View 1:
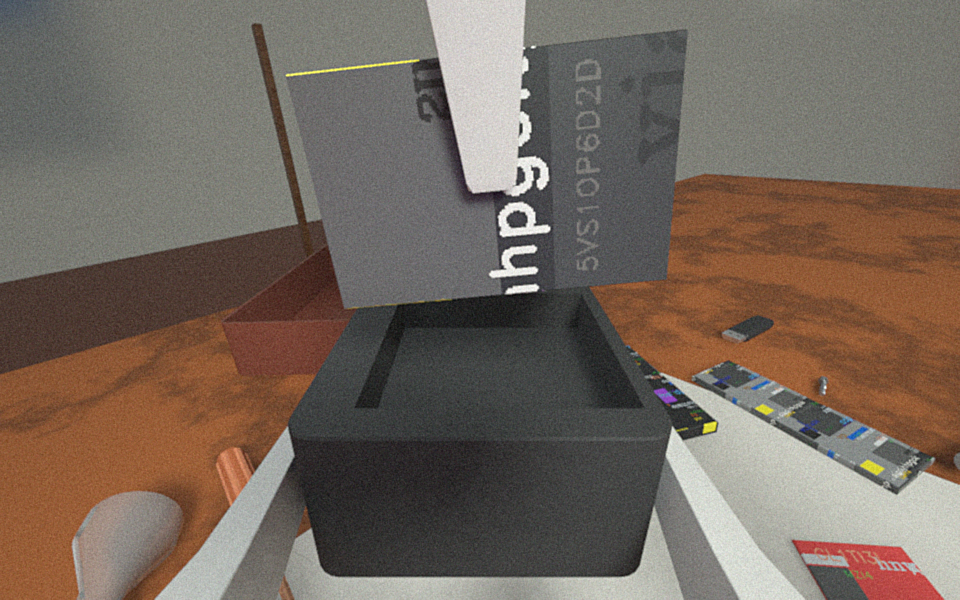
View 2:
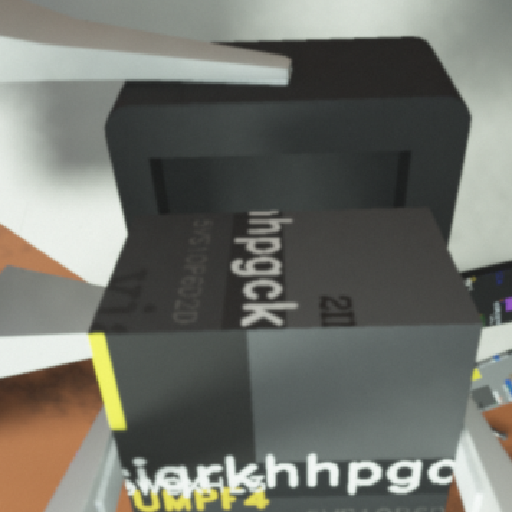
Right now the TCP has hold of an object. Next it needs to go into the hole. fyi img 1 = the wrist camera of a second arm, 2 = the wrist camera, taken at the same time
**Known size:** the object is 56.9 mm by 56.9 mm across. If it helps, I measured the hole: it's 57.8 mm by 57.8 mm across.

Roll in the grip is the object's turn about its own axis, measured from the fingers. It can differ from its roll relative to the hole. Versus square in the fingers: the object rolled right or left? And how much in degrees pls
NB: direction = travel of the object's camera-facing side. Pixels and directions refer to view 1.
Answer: 0°
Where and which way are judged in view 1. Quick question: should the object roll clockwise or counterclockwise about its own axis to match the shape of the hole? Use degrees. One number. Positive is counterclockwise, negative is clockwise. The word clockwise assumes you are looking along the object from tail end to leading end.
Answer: 0
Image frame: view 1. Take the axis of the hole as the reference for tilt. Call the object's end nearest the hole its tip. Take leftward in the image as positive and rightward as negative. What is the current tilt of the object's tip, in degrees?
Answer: -6°
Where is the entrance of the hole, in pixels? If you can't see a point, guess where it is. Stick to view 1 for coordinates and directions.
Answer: (494, 337)
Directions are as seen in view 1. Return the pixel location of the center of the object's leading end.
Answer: (497, 247)
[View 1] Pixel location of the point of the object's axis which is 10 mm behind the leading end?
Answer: (493, 205)
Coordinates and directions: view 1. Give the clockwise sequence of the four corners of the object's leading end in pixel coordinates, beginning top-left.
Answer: (399, 228), (589, 210), (666, 280), (344, 309)
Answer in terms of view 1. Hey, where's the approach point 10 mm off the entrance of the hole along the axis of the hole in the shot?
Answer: (495, 302)
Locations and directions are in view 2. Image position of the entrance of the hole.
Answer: (282, 260)
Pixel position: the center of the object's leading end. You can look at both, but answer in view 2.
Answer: (284, 327)
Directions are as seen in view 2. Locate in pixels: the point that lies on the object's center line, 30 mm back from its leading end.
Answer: (287, 430)
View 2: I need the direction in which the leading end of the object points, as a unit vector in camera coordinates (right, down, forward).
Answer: [-0.01, -0.57, 0.82]
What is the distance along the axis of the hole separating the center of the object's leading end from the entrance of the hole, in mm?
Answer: 24.3 mm
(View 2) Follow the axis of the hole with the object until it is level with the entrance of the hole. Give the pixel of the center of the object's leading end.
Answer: (282, 260)
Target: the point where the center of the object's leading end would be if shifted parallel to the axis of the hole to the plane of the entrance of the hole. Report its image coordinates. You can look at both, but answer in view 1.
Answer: (495, 337)
